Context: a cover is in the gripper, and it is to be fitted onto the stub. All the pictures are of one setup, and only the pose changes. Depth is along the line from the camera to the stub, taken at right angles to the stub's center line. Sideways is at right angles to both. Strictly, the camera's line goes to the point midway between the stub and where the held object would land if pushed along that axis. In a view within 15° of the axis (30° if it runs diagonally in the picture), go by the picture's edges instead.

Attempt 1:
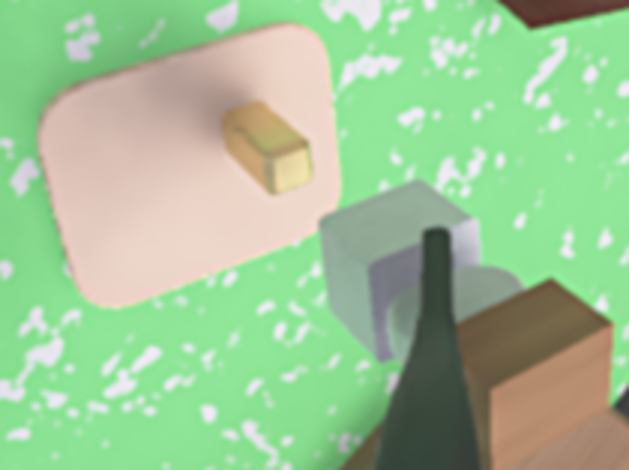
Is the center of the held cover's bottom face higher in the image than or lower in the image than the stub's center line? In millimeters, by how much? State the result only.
0.0 mm

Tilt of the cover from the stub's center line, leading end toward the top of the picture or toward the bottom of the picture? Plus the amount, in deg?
0°

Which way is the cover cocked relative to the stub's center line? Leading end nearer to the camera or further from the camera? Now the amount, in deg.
0°

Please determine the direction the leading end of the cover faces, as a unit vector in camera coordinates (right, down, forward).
[-0.56, -0.33, 0.76]

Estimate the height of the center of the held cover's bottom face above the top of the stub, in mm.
29.5

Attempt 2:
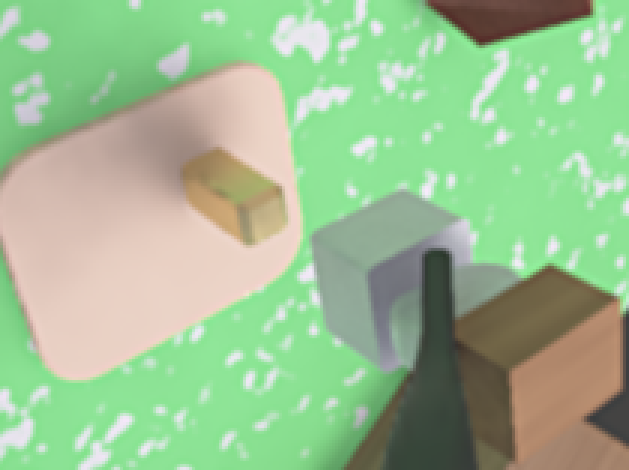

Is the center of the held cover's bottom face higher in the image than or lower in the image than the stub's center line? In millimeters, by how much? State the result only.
3.5 mm higher

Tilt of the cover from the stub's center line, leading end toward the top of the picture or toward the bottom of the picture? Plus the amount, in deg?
0°

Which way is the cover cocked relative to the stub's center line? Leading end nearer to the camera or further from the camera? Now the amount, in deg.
5° further

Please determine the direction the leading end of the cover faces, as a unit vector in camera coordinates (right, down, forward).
[-0.65, -0.22, 0.73]

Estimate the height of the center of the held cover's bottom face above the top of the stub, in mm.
21.1

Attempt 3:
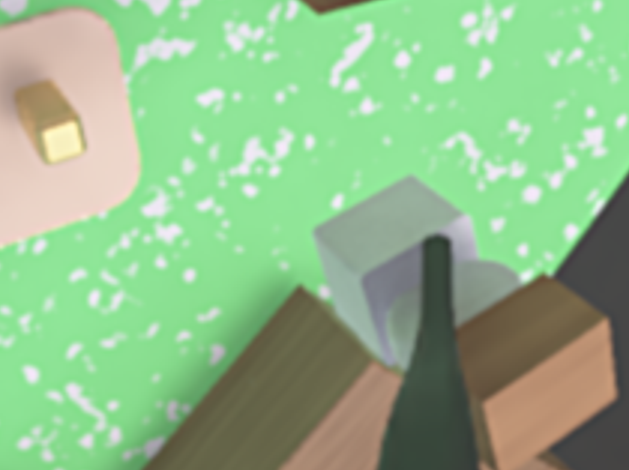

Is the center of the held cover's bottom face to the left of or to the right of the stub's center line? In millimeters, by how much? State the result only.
29.8 mm right

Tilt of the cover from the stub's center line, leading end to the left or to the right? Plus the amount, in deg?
0°

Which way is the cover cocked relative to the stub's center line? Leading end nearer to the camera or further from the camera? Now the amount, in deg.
0°

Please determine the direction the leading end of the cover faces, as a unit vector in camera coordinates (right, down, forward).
[-0.56, -0.33, 0.76]

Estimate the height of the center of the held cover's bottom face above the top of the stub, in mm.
65.2

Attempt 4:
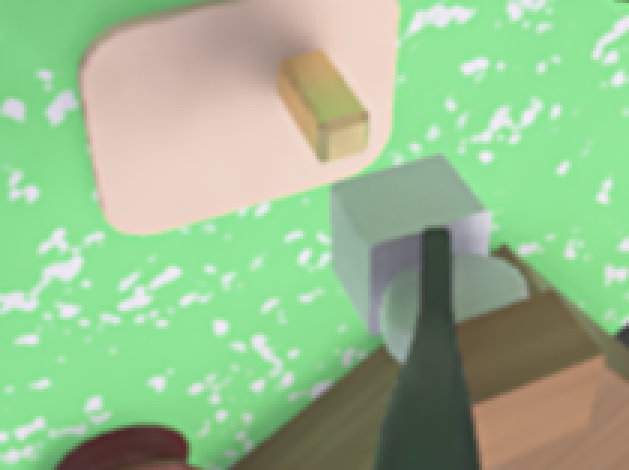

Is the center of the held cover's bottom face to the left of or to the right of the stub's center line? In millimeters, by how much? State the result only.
1.0 mm left

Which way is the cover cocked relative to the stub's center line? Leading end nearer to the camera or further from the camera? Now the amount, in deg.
5° further

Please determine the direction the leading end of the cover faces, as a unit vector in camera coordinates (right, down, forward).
[-0.45, -0.50, 0.74]

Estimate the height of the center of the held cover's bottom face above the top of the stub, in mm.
18.5
